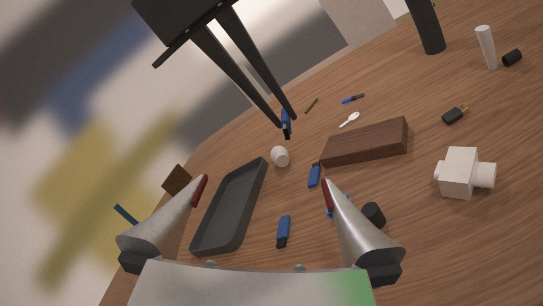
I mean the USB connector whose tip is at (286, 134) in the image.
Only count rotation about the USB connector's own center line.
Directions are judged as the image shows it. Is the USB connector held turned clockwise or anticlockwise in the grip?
clockwise
